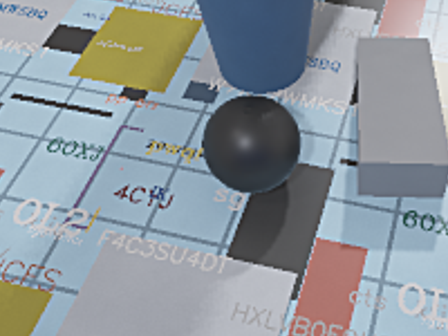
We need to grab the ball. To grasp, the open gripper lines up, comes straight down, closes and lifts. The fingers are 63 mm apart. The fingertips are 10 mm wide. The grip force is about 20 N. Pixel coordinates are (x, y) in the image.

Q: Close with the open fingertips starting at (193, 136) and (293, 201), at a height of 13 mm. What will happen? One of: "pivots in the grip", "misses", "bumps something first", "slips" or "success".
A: success
